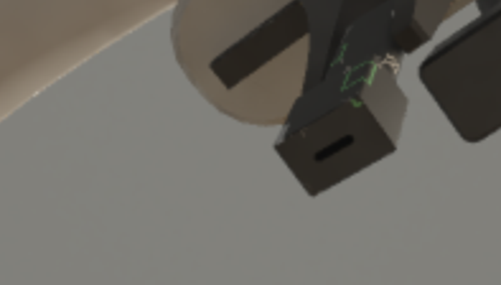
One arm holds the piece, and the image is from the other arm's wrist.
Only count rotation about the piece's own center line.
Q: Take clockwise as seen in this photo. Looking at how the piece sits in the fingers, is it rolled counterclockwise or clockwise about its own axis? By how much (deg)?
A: clockwise, 3°
